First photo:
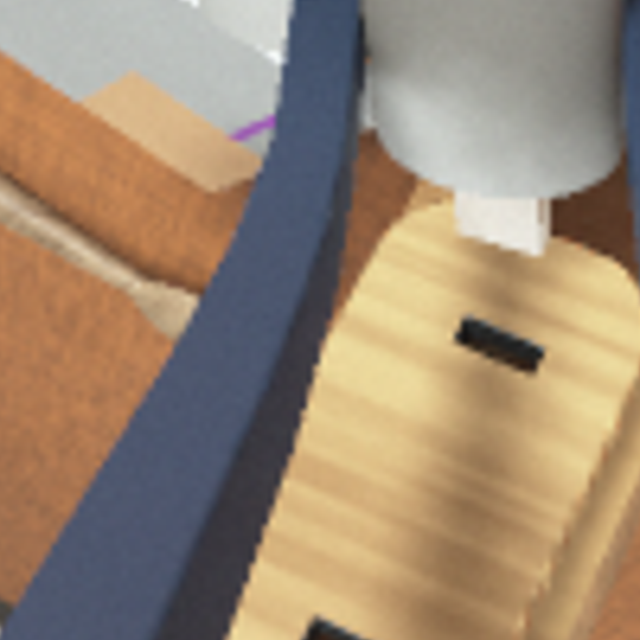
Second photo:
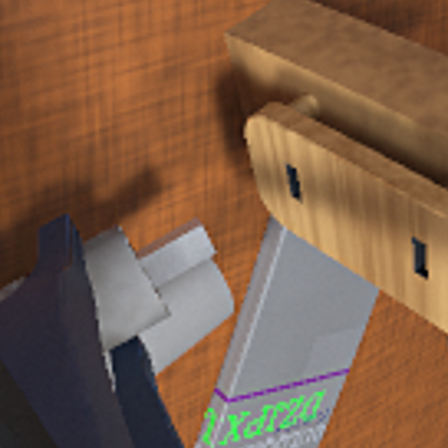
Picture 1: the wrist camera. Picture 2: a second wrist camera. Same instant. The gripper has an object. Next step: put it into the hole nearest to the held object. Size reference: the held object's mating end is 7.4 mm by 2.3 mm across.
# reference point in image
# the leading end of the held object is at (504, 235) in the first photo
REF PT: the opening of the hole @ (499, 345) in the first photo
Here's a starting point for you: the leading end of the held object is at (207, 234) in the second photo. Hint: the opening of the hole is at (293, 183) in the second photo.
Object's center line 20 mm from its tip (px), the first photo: (493, 53)
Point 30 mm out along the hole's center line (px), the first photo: (485, 201)
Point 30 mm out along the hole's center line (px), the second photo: (163, 281)
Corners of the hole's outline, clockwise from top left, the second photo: (285, 163), (296, 169), (301, 202), (291, 196)
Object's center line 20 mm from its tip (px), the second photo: (104, 293)
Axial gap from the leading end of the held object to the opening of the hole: 18 mm
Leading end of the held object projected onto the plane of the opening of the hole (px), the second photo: (284, 177)
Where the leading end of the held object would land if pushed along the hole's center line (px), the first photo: (511, 320)

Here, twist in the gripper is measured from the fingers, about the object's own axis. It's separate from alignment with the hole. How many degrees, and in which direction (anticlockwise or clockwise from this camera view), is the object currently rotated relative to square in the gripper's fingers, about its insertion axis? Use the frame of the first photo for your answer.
23°, clockwise

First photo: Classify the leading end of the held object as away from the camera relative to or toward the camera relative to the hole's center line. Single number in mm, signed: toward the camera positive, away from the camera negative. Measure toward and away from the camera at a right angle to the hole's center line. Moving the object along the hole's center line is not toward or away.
-2

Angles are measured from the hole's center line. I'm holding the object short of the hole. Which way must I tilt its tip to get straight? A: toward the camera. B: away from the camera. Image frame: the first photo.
B
